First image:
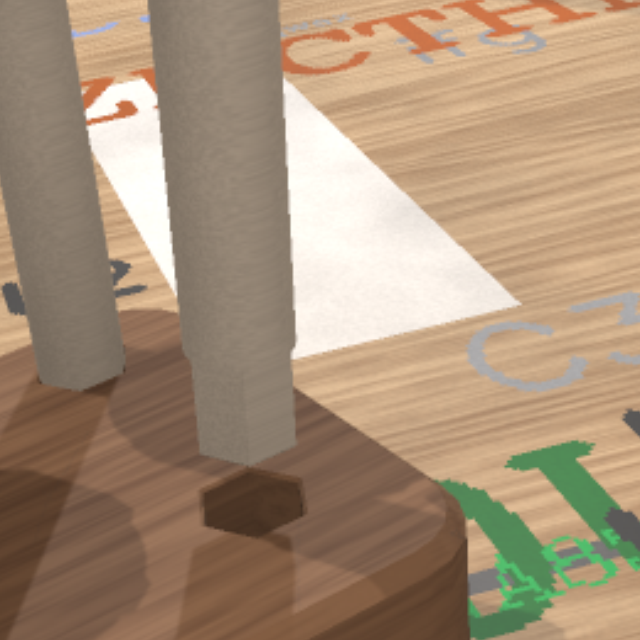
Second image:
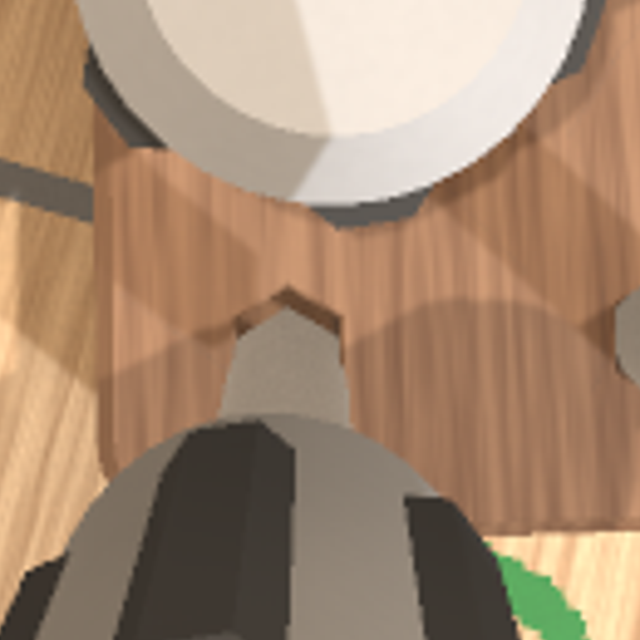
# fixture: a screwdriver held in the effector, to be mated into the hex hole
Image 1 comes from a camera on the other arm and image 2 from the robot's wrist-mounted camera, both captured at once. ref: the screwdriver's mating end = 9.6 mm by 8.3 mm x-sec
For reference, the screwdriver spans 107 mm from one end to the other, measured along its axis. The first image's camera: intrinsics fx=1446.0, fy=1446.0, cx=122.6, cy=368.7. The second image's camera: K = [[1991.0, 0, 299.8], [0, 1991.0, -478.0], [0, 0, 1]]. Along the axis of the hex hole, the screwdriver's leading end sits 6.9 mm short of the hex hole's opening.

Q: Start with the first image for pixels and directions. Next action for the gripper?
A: It's lined up and straight, so guide it straight in.
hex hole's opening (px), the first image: [252, 501]
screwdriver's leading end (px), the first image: [246, 439]
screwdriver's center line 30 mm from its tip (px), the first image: [222, 119]
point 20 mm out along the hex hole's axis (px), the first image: [228, 307]
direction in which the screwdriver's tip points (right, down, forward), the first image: [0.11, 0.84, 0.53]
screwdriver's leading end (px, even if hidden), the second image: [288, 367]
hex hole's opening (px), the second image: [288, 351]
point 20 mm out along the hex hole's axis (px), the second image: [296, 401]
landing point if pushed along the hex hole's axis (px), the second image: [286, 351]
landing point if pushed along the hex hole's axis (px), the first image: [253, 502]
